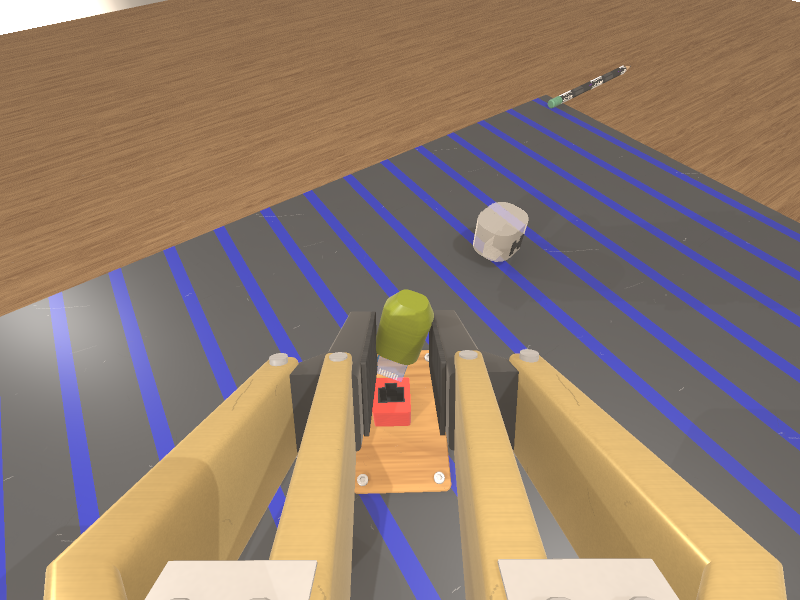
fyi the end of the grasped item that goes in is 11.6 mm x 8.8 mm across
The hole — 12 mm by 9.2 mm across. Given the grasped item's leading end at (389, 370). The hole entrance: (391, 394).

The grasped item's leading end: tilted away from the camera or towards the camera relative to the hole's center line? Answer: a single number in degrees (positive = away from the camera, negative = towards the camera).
-7
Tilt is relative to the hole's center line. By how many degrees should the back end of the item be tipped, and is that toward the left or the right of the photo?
13°, toward the left.
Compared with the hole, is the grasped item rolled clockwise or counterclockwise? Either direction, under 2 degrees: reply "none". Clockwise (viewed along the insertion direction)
Clockwise
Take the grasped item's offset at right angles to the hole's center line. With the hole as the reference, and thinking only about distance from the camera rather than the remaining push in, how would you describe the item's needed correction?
Further from the camera
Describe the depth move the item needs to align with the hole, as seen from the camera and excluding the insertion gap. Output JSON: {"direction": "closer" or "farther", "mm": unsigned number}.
{"direction": "farther", "mm": 7.4}
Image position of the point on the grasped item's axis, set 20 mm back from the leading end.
(399, 339)
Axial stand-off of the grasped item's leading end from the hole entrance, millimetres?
40.2 mm
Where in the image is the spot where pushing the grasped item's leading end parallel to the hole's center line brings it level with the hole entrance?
(392, 409)
